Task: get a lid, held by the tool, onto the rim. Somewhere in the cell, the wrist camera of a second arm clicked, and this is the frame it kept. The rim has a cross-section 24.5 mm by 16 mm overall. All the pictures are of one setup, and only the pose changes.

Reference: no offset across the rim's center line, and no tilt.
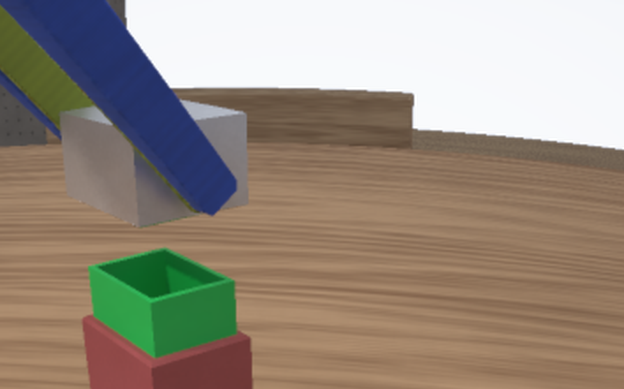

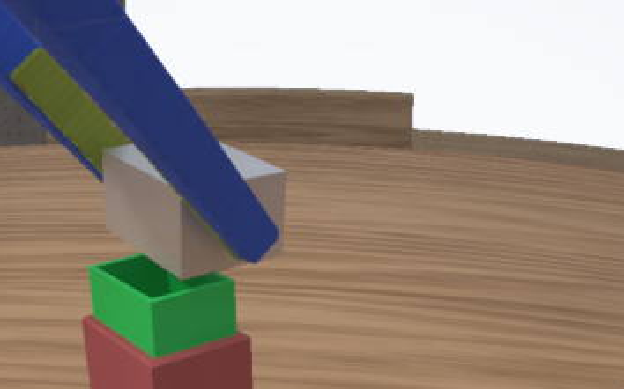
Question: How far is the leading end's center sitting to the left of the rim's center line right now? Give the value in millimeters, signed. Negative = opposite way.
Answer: -5.9
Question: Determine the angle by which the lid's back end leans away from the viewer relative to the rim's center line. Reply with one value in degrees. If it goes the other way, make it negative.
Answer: -4.9
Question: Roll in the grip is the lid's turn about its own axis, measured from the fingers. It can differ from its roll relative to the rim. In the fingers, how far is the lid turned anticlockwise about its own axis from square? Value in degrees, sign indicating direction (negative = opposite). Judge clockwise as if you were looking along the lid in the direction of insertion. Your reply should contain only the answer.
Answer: 0.0
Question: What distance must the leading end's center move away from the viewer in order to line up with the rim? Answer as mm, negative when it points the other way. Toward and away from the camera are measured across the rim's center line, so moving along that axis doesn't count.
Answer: -4.2
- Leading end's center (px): (190, 241)
